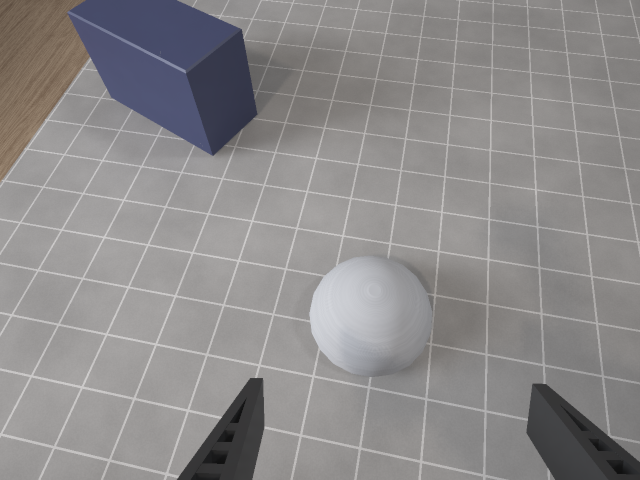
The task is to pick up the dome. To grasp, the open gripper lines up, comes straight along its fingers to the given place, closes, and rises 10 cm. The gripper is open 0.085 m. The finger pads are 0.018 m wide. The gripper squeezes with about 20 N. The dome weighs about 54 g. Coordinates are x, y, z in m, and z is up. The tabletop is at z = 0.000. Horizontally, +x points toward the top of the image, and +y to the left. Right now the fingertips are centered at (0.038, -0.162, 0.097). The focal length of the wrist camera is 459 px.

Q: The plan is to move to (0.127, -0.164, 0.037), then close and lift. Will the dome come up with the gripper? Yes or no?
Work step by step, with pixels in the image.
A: Open fingertips: (290, 255) and (449, 257)
Their height above the table: 0.037 m
Way in: clear.
The fingers overlap it by 0.005 m from their tips.
They meet a corner or a slope.
That's too steep for friction to hold.
Answer: No

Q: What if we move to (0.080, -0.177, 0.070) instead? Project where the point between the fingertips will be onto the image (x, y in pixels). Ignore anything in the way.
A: (414, 314)

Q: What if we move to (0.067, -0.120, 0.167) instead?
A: (233, 208)
